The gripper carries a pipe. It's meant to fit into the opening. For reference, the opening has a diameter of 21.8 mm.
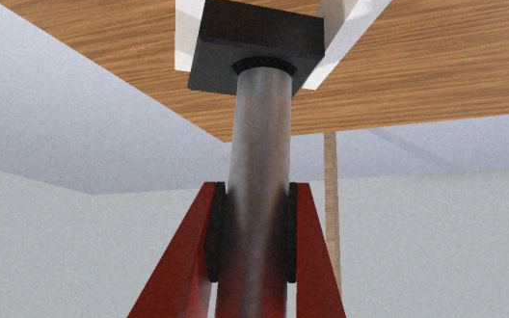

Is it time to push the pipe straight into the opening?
Yes. It's lined up and straight, so guide it straight in.
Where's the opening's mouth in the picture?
[264, 73]
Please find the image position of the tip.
[265, 79]
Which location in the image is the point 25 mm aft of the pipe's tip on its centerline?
[260, 150]
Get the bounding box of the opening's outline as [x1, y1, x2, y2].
[233, 58, 294, 86]
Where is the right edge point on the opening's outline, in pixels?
[294, 74]
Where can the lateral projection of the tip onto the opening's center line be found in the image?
[263, 80]
